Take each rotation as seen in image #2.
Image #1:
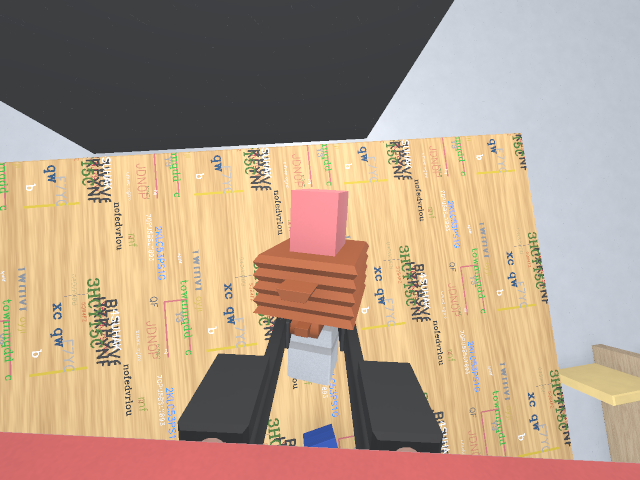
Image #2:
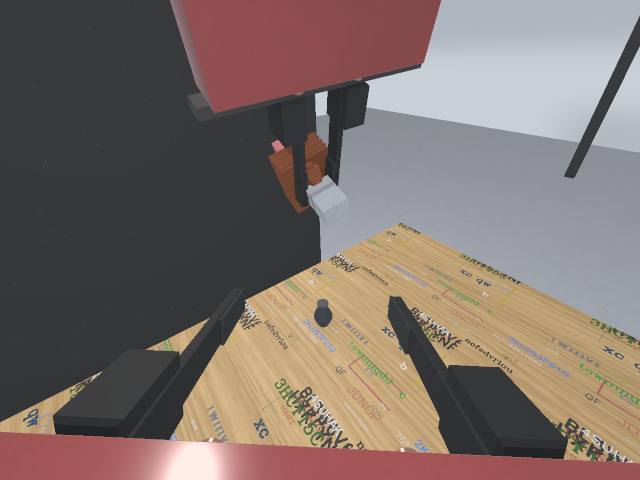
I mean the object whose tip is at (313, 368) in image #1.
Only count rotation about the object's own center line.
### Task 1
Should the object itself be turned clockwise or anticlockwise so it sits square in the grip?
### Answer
Clockwise
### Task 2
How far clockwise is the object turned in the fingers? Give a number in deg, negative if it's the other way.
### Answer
-14
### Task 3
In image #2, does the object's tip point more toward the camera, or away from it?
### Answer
Toward
